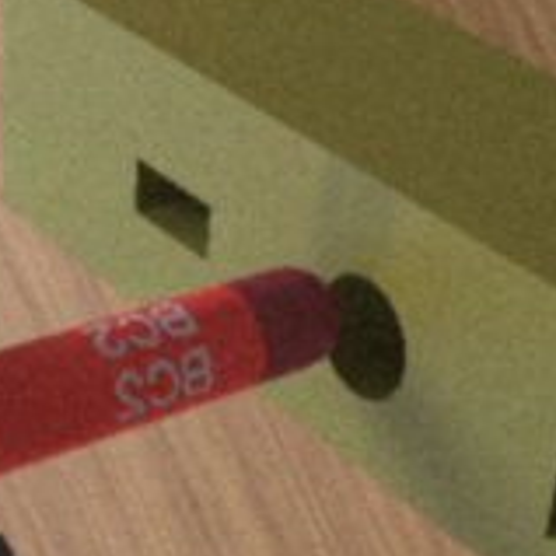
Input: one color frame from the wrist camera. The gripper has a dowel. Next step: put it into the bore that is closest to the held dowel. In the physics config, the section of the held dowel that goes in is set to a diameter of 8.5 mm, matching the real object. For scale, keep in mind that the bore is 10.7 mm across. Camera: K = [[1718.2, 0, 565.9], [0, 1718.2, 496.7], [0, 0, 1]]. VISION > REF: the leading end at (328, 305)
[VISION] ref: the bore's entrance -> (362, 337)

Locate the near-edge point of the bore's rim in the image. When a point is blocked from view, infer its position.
(401, 326)

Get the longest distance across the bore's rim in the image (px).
133 px

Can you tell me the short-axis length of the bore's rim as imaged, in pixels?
80 px

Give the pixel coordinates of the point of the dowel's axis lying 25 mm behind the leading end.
(57, 394)

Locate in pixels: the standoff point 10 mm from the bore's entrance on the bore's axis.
(262, 367)

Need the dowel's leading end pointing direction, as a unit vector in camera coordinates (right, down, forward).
[0.70, -0.33, 0.63]

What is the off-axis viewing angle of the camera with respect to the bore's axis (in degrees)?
53 degrees

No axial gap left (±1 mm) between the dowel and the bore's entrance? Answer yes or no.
yes

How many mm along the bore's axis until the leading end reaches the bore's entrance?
0.2 mm

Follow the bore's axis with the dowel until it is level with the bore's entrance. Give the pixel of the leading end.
(330, 305)

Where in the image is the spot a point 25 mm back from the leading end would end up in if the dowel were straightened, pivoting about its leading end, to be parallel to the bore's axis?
(59, 381)

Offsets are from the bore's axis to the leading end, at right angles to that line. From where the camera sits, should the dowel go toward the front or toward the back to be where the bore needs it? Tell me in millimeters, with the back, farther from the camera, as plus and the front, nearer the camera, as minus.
-2.8 mm

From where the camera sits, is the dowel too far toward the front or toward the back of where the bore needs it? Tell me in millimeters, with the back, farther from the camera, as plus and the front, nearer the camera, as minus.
+2.8 mm

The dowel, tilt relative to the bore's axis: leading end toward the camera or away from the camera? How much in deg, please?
toward, 2 degrees

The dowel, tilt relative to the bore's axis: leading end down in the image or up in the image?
up
